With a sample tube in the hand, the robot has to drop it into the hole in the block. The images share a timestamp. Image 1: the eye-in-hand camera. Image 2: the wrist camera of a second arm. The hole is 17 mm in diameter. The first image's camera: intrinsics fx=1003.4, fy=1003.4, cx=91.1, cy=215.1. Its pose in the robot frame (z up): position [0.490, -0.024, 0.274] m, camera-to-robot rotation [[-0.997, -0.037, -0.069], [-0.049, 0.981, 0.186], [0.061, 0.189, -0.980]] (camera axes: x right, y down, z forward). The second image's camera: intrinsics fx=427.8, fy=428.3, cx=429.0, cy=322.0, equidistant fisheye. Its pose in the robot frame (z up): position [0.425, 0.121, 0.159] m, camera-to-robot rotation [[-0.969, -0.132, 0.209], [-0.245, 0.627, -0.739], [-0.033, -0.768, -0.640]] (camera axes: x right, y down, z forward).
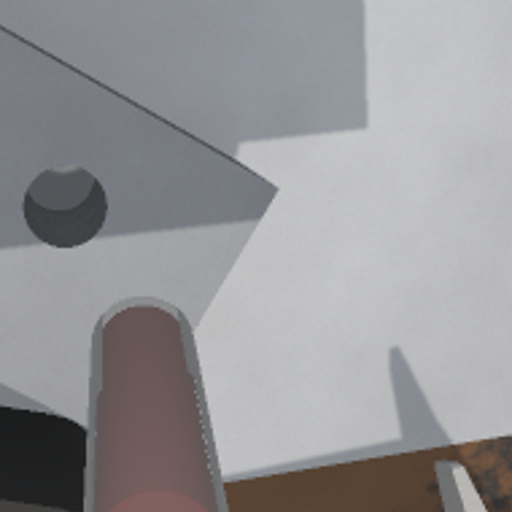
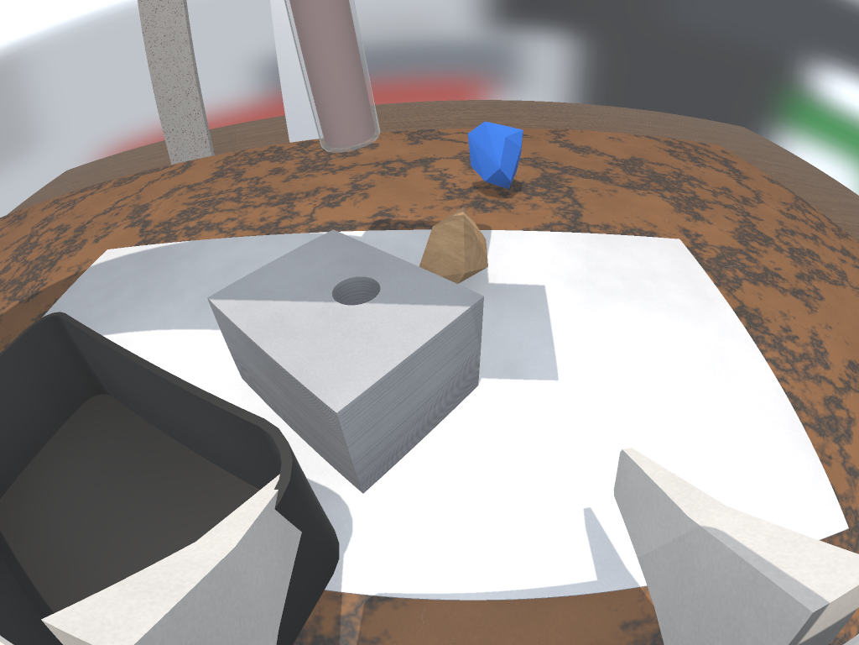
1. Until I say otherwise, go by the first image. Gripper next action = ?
Swing the sample tube's back end 5 degrees right and 6 degrees up in the image, pivoting on its tip. Shift the sample tube 9.6 mm left and 10.5 mm up in the image. Then guide it straight in.
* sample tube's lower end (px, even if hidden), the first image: (142, 341)
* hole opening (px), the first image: (65, 206)
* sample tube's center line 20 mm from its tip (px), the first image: (147, 403)
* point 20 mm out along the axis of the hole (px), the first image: (69, 226)
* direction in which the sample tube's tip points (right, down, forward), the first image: [0.02, -0.29, 0.96]
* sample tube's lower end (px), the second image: (351, 141)
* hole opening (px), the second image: (356, 290)
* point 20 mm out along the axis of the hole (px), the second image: (347, 239)
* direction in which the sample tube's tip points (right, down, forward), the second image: [0.13, 0.70, 0.70]
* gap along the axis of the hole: 55.2 mm
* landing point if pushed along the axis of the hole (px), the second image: (373, 311)
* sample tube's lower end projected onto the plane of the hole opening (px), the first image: (112, 256)
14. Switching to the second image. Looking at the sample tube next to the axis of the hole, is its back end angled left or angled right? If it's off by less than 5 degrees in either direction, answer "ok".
left
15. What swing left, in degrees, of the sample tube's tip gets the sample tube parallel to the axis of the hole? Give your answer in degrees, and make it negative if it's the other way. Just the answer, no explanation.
6
